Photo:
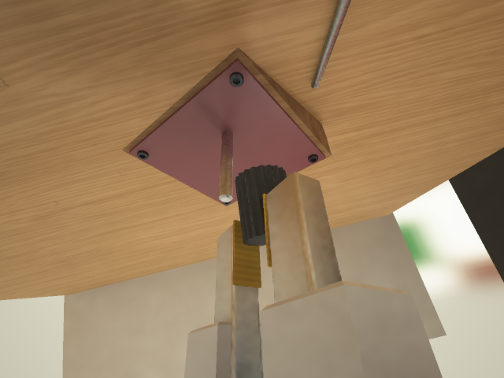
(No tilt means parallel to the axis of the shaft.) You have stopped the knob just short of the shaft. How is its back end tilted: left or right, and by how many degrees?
Right, 7°
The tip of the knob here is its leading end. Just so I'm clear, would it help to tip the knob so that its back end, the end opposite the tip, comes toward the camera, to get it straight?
Yes
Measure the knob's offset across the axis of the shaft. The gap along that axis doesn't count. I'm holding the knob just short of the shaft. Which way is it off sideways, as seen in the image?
Right.
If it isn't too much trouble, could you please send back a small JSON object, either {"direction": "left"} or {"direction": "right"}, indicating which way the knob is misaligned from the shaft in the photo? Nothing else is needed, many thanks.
{"direction": "right"}
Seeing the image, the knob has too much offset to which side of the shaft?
The right
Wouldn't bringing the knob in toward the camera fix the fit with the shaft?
No
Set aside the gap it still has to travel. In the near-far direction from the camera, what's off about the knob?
It's too near the camera.
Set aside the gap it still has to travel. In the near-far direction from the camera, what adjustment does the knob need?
Move it farther from the camera.
